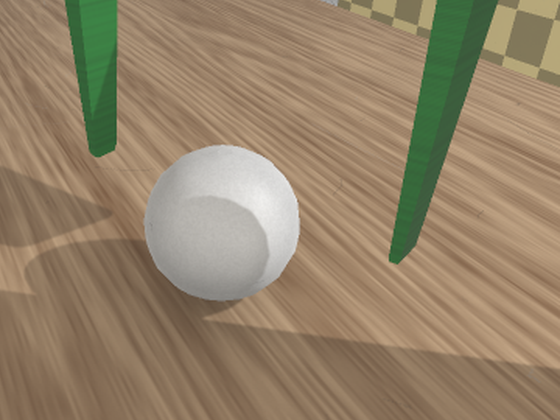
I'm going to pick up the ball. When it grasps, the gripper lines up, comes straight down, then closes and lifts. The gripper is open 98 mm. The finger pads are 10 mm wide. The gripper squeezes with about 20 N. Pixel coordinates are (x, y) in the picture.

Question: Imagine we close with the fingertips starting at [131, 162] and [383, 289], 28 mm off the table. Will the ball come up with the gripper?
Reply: Yes.
